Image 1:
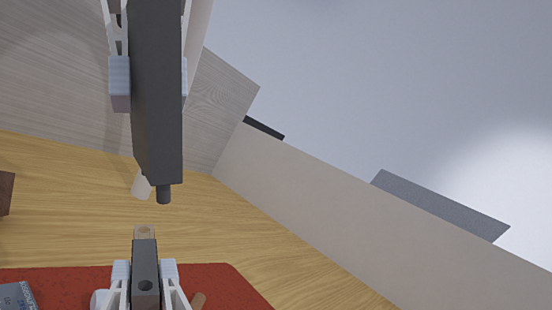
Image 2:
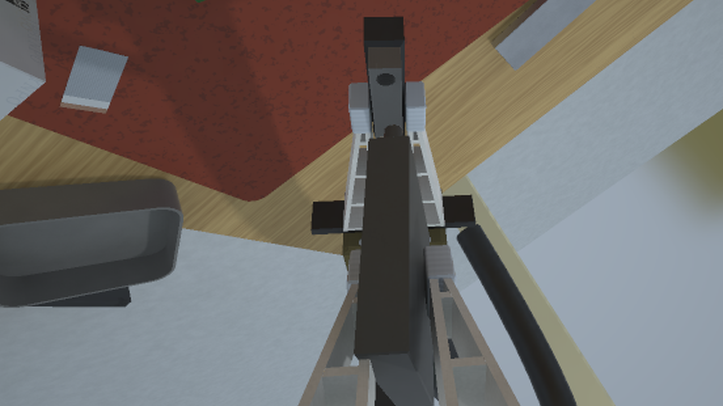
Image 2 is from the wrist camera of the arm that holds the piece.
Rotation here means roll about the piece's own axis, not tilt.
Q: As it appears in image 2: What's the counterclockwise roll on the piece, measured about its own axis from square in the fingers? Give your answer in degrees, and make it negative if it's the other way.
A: 7.4
